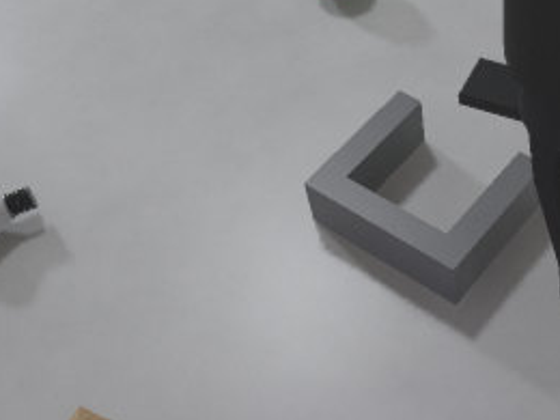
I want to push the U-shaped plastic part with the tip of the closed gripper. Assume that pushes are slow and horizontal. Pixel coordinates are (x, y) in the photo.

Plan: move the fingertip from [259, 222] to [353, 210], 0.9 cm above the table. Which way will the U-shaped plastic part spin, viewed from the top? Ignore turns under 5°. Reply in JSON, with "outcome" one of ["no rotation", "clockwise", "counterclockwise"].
{"outcome": "clockwise"}
